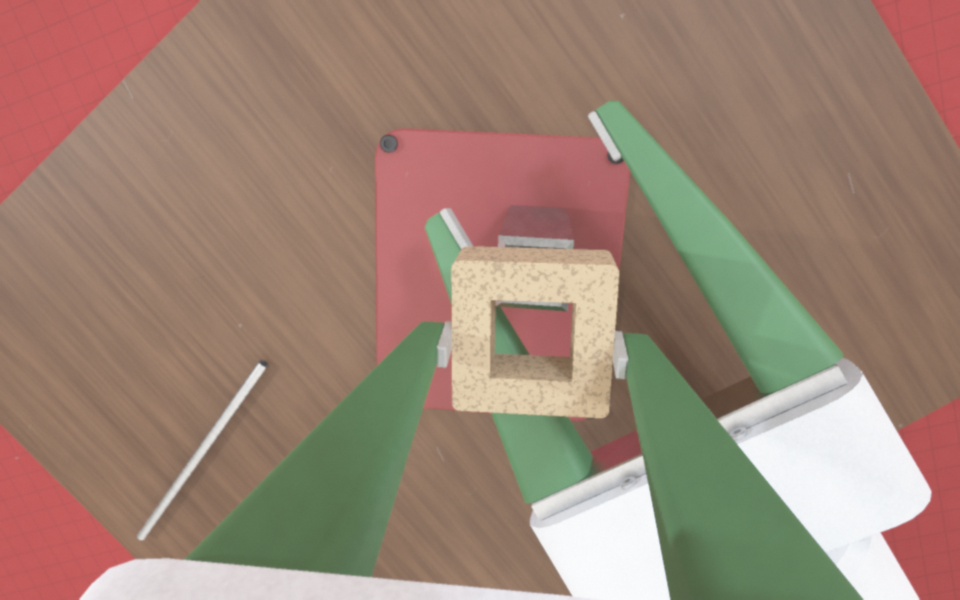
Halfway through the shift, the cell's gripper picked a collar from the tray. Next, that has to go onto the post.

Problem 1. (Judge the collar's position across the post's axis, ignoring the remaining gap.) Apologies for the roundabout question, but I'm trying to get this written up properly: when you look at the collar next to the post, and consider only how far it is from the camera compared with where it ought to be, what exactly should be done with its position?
Move it closer to the camera
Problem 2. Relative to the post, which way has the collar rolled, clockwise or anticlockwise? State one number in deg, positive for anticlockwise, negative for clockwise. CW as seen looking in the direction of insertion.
+2
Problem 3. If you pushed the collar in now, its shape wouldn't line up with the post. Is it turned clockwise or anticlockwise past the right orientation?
It's turned anticlockwise past it.
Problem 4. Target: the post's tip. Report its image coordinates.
(533, 275)
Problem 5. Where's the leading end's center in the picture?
(533, 319)
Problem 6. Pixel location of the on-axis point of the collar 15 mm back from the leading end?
(532, 338)
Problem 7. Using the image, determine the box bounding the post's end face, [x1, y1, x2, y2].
[501, 244, 566, 306]
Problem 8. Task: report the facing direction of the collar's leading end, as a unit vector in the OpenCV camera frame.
[0.10, -0.29, 0.95]
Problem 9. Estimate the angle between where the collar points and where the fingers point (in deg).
7°
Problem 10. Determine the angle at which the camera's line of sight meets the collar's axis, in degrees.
19°
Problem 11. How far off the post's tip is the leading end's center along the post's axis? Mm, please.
Hard to tell when looking along the axis: probably 0 to 9 mm. A side view would settle it.
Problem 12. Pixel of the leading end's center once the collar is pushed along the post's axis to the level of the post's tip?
(533, 317)
